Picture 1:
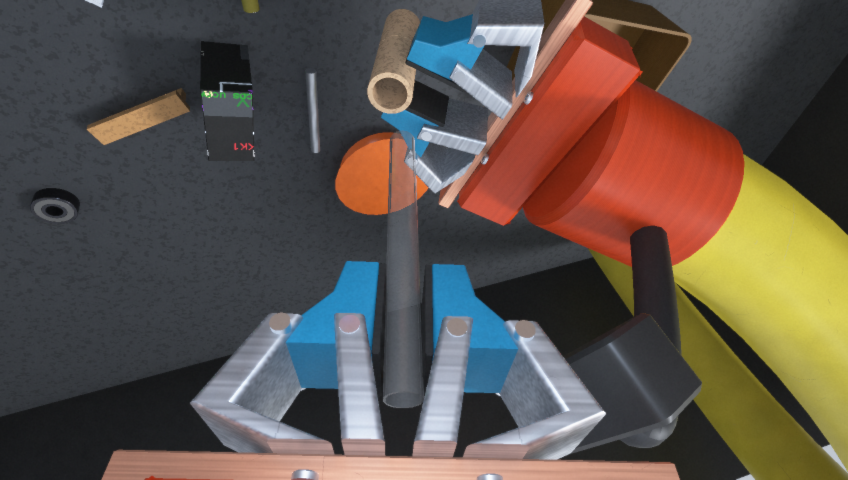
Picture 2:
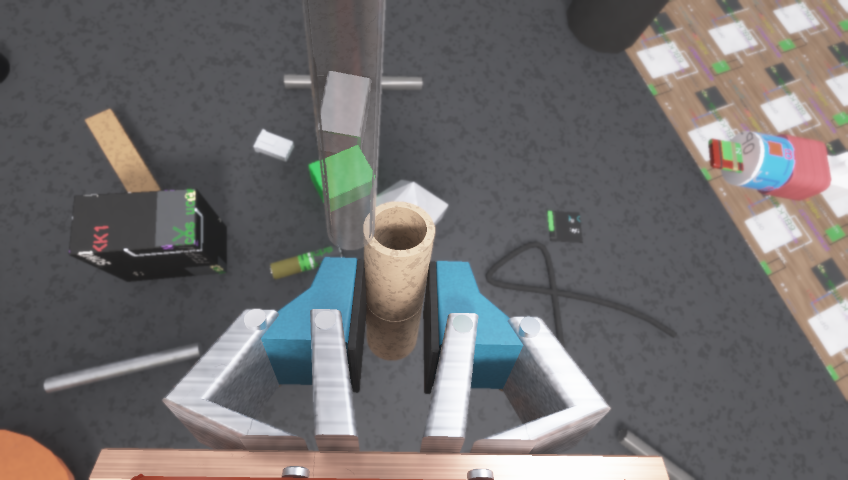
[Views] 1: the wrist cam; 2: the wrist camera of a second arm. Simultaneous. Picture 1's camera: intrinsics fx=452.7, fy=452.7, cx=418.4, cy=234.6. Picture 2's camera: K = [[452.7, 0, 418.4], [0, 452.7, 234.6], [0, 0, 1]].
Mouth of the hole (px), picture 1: (389, 93)
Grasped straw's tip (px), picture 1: (402, 141)
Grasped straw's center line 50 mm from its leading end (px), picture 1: (402, 238)
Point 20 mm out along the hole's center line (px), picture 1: (384, 123)
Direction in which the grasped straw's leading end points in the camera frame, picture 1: [-0.03, -0.74, 0.68]
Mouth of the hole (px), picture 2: (399, 227)
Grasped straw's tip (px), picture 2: (351, 229)
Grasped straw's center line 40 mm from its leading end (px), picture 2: (345, 58)
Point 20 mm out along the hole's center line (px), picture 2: (403, 165)
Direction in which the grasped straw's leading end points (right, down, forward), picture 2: [-0.11, 0.55, 0.83]
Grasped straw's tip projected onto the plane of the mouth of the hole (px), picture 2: (353, 261)
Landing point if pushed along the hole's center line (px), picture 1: (404, 124)
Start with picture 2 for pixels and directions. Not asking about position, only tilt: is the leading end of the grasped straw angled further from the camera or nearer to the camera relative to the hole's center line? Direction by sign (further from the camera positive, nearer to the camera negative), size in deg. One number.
4.7
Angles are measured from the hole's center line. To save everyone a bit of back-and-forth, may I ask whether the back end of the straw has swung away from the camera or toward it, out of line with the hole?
Toward
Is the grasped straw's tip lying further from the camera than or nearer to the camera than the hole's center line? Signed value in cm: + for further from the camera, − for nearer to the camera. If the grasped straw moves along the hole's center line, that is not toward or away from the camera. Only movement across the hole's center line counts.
-0.96
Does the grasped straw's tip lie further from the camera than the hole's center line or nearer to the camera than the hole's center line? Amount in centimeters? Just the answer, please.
Nearer, 0.96 cm
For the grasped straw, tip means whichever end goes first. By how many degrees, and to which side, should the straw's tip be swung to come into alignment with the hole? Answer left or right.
1.5 degrees, right
